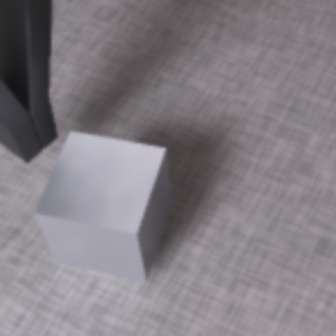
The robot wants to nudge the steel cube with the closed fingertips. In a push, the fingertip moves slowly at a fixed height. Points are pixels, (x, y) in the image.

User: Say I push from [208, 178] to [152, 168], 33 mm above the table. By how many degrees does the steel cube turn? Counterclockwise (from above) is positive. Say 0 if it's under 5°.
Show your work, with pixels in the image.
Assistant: In the image, it goes mostly left.
The center of mass is at [109, 207]. Projected to the push's height, it's at [105, 194].
The push's line passes above the center of mass.
Pushing left, above the center of mass, turns it counterclockwise.
Answer: 24
